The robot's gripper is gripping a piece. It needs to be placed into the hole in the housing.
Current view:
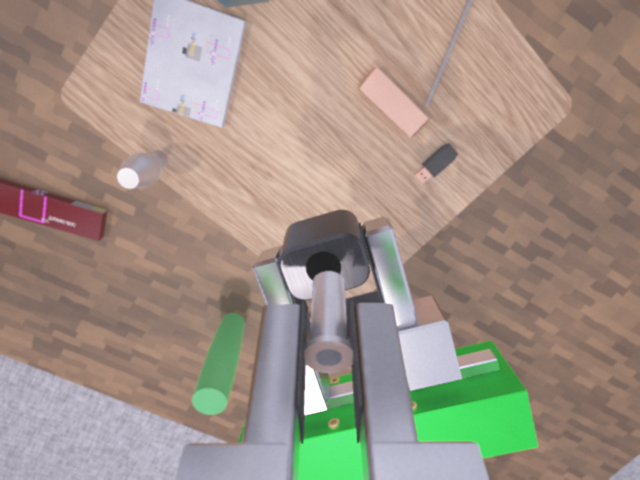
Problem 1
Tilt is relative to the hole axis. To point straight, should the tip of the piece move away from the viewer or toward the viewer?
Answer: away
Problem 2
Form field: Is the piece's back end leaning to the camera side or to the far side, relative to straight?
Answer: The back end leans 14.8° to the far side.
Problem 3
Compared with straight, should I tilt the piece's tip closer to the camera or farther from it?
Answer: Farther from the camera.
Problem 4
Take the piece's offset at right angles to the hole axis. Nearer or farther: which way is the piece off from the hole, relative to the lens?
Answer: Nearer
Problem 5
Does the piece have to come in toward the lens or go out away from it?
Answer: out
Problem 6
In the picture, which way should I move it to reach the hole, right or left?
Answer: left
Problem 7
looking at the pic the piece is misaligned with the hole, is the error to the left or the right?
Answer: to the right
